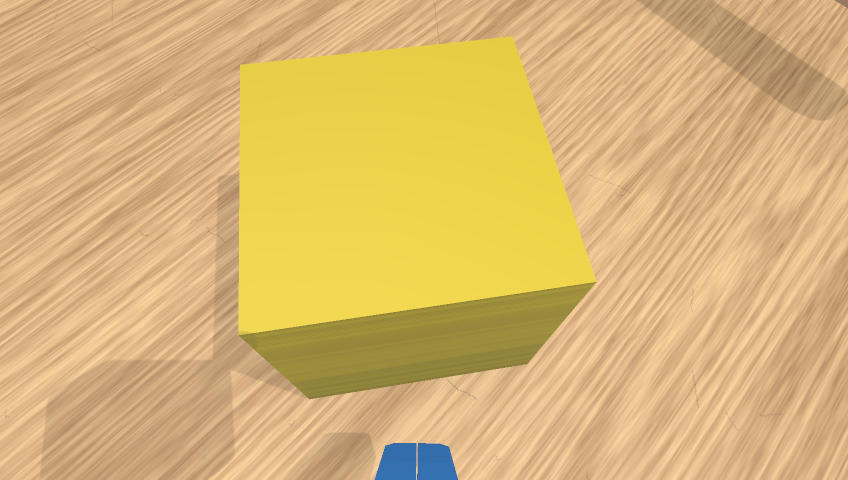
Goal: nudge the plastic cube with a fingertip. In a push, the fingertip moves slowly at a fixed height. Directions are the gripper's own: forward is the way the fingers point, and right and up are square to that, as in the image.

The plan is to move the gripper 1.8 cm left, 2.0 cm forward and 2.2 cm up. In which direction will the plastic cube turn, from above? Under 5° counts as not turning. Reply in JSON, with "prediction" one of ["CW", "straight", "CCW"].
{"prediction": "CW"}

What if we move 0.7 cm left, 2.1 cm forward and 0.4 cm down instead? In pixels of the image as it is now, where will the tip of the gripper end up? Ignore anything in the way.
(387, 404)
